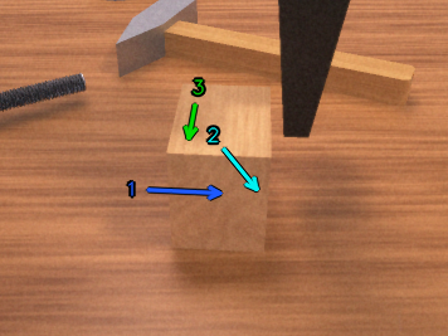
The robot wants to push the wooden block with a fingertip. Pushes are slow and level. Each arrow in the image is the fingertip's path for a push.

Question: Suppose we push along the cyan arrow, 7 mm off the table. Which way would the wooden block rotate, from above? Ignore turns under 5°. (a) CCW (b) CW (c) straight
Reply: b
